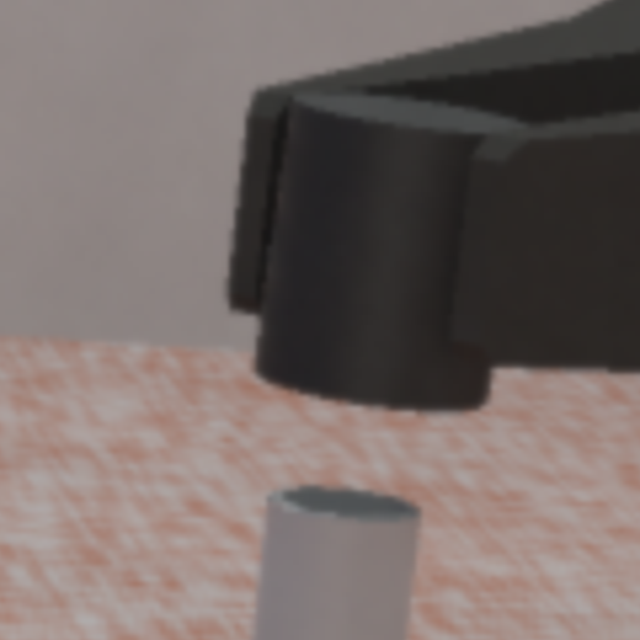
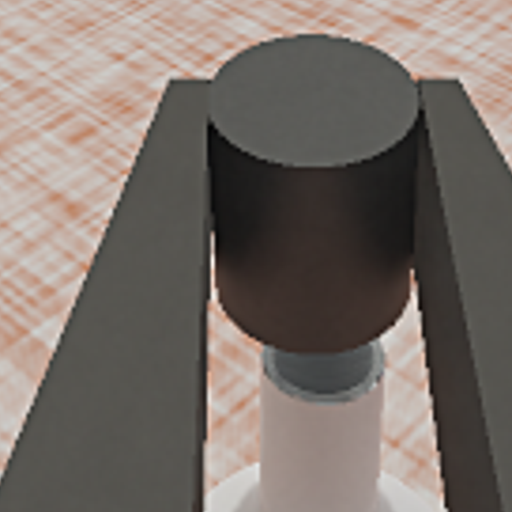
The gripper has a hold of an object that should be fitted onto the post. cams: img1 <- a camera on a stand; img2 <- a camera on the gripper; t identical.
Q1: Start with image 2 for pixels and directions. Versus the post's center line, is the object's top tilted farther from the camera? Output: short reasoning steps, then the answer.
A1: Lower end at (313, 281)
20 mm back along its center line: (312, 100)
If it were straight, that would be at (318, 95)
The difference has a component of 5.3 px closer to the camera
At about 7.16 px/mm, that's 5.3 / 7.16 = 0.7 mm
Its top leans asin(0.7 / 20) = 2° that way, so its lower end points farther from the camera
Answer: no
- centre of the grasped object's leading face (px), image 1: (369, 388)
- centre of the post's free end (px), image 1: (344, 502)
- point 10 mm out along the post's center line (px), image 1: (359, 369)
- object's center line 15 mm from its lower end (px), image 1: (400, 186)
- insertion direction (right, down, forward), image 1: [-0.08, 0.95, 0.29]
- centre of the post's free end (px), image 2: (323, 354)
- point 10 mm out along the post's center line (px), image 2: (325, 269)
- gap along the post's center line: 8.7 mm
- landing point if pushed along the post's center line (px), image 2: (311, 354)
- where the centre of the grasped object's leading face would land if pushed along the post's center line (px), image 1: (356, 504)
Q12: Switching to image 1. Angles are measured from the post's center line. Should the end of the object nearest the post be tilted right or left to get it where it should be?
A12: right
